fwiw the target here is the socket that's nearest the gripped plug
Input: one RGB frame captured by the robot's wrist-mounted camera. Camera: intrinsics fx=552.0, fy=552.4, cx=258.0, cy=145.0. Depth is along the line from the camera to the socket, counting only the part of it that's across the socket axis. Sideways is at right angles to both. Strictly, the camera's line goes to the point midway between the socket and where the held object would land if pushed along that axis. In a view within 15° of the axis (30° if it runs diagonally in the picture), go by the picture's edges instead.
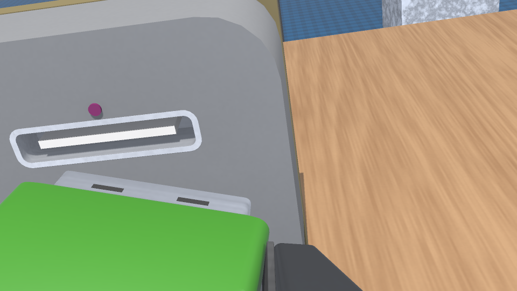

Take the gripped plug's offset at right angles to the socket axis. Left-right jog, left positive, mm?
10.5 mm

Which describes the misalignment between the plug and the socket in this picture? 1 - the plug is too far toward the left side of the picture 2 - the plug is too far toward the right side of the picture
2

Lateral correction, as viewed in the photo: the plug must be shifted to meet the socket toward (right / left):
Left

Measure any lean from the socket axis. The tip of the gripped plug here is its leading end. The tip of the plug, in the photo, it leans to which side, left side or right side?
right

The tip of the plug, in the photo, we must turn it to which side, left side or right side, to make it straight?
left

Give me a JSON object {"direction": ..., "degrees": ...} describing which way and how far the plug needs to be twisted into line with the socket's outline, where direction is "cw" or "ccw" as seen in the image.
{"direction": "ccw", "degrees": 13}

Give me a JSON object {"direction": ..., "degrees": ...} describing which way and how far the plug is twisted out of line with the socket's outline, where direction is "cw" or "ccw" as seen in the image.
{"direction": "cw", "degrees": 13}
